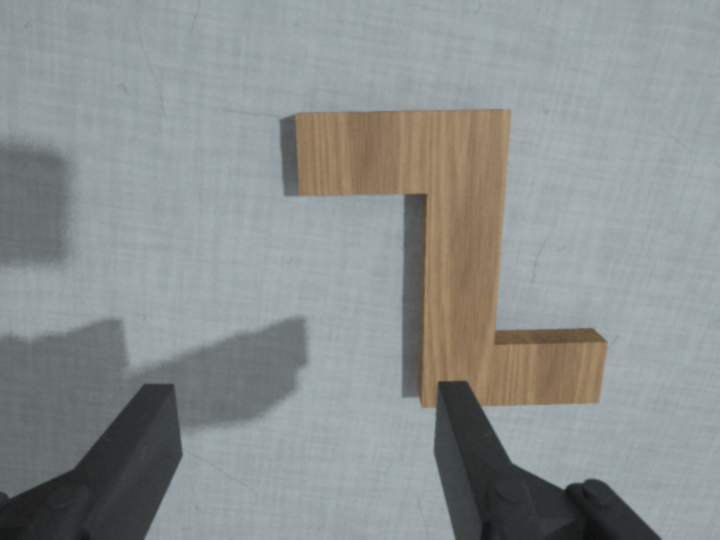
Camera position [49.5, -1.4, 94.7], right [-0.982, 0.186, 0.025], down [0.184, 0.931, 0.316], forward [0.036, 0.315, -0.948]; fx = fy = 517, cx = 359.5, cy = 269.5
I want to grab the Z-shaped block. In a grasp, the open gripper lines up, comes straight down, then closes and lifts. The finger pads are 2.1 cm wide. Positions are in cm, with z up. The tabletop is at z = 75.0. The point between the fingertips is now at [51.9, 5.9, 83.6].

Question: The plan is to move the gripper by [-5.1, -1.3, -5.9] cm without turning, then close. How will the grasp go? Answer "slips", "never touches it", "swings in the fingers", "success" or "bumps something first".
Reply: never touches it

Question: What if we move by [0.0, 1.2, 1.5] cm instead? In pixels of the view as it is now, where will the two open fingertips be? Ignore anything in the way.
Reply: [174, 505] and [453, 501]

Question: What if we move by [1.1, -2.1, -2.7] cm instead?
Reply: [150, 309] and [373, 307]
